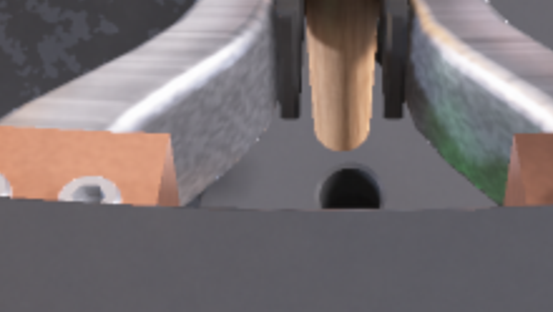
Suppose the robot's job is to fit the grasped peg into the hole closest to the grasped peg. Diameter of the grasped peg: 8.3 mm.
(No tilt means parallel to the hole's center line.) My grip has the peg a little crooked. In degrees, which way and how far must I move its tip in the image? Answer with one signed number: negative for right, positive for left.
-3°
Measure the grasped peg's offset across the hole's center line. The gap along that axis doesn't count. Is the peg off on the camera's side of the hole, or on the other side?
the other side
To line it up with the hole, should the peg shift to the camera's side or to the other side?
the camera's side
